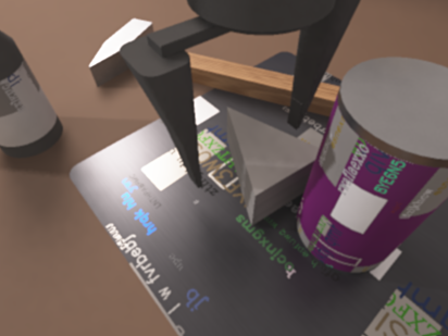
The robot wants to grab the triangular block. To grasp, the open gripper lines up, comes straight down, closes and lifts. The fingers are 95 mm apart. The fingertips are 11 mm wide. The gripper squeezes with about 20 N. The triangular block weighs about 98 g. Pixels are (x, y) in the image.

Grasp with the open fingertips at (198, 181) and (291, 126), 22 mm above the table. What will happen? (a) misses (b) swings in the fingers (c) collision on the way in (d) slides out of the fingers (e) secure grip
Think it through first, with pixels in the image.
Way in: clear.
The fingers overlap it by 19 mm from their tips.
Width at the pads: 32 mm
Once gripped, the pads press on it about 20° from head-on.
Weight: about 98 g
Center of mass: (266, 165), 18 mm horizontally from the middle of where it's gripped
The pads can hold that.
Answer: e
